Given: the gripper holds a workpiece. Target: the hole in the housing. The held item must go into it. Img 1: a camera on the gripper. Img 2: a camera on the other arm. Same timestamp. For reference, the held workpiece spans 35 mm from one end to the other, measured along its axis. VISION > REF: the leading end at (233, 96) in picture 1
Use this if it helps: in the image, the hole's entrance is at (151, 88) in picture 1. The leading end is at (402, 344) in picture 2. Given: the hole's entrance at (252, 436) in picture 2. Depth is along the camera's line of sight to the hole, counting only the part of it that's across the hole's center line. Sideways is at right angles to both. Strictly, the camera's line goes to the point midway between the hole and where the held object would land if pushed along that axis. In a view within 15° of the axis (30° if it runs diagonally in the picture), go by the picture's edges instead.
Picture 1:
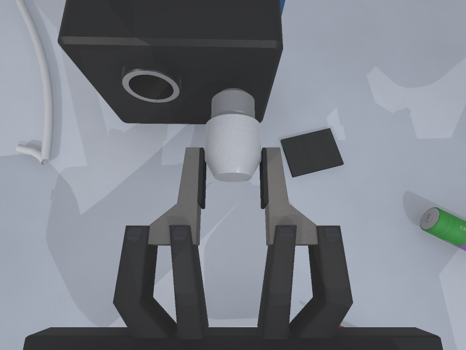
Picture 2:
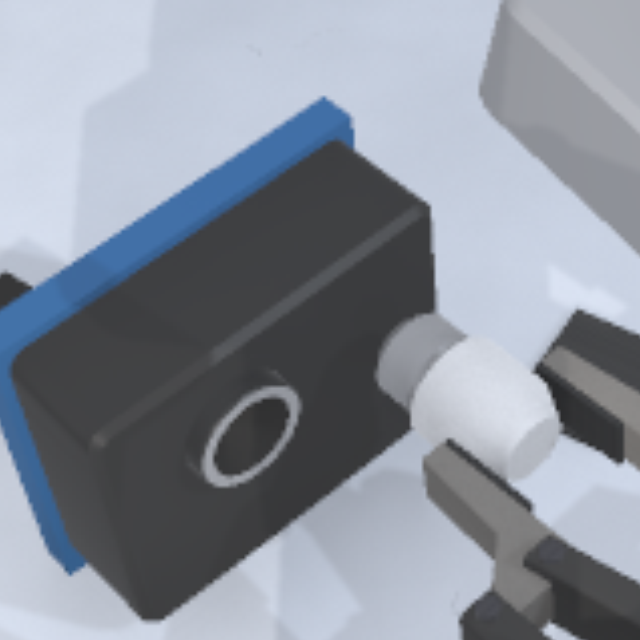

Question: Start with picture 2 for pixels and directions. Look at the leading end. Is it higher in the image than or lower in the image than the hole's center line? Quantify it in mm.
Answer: higher, 31.6 mm
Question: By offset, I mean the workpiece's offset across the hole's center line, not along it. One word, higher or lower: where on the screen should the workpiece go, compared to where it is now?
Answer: lower
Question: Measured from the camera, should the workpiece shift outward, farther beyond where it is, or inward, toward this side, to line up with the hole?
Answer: Inward
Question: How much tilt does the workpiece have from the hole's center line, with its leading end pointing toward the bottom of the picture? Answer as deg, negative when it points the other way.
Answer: 0
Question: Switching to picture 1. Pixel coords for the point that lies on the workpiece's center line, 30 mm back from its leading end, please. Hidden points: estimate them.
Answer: (232, 164)
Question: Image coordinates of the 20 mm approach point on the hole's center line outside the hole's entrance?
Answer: (147, 131)
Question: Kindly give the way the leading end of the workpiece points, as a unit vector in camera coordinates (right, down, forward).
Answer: [0.00, -0.96, 0.26]
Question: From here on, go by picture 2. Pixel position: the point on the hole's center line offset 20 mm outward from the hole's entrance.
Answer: (322, 500)
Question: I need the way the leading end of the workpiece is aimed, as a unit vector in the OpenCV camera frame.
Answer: [-0.65, -0.49, 0.58]
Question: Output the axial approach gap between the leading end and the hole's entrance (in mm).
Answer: 3.8 mm
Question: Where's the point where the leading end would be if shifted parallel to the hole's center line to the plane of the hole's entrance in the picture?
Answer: (388, 334)
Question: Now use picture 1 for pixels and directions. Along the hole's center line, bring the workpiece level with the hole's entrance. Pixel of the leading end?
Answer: (233, 88)
